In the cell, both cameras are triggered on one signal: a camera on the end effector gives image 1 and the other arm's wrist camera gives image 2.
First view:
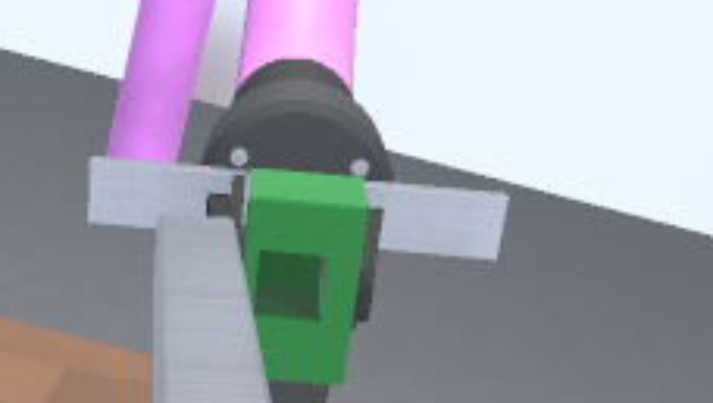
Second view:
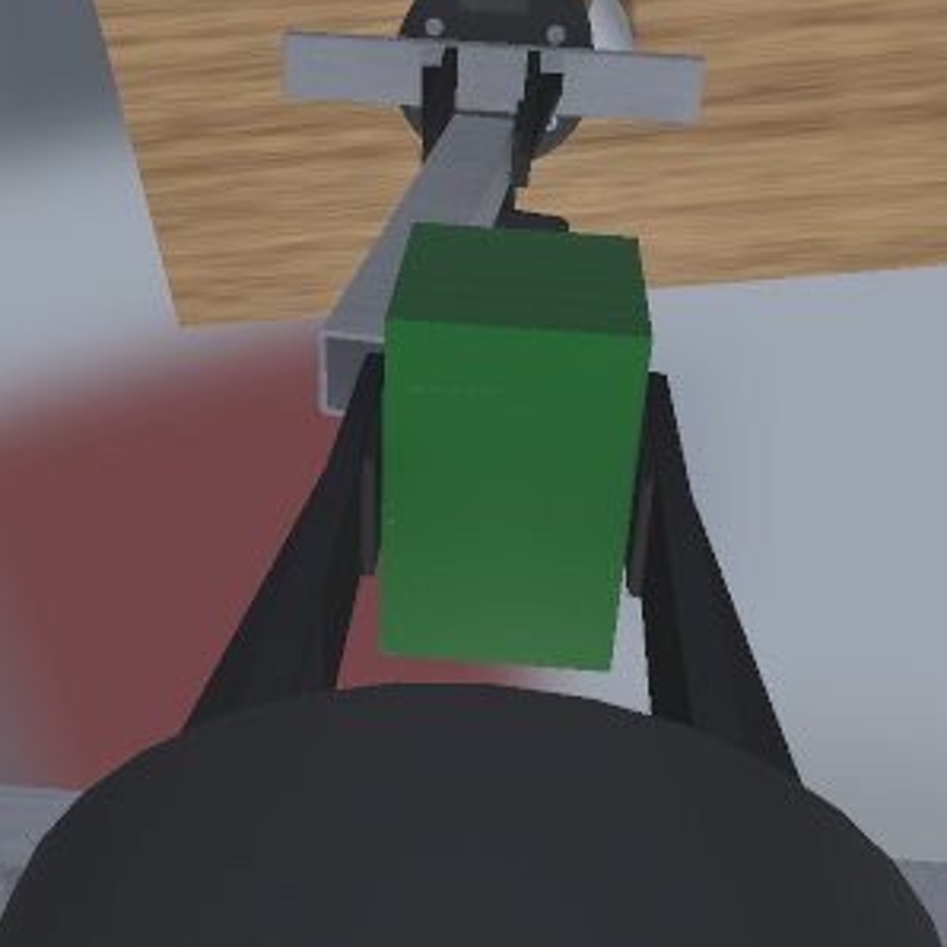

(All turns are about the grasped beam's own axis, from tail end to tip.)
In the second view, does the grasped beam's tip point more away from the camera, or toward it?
Toward
